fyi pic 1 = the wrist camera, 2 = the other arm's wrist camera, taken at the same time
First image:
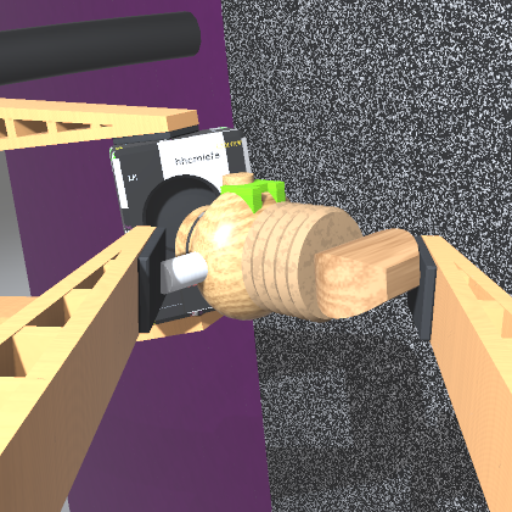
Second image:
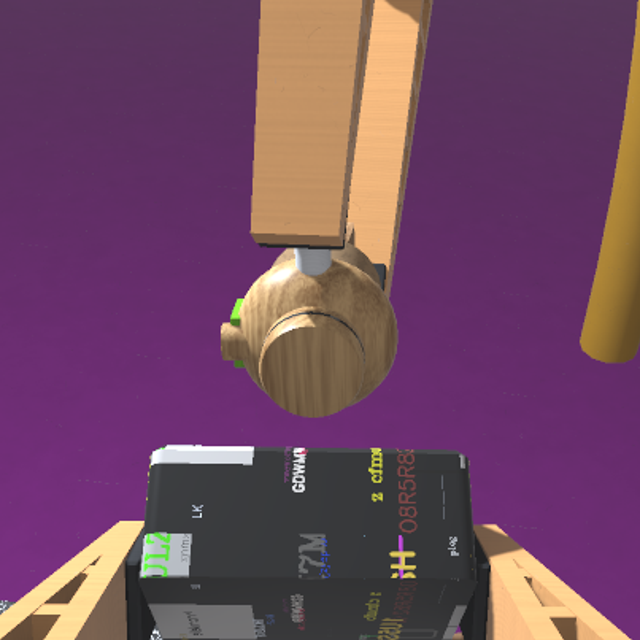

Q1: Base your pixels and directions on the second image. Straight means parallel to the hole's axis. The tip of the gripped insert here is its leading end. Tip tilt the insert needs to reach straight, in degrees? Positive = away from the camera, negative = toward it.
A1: +31.8°

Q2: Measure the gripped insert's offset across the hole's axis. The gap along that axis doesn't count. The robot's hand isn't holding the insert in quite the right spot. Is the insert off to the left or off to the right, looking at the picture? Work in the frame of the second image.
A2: It's off to the right.

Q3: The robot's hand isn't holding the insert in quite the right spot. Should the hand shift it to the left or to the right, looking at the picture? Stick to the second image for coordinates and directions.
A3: It should shift it to the left.

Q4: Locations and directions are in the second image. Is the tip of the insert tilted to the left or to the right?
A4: The tip is tilted to the left.

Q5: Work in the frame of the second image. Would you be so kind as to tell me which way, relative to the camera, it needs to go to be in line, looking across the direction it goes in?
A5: Toward the camera
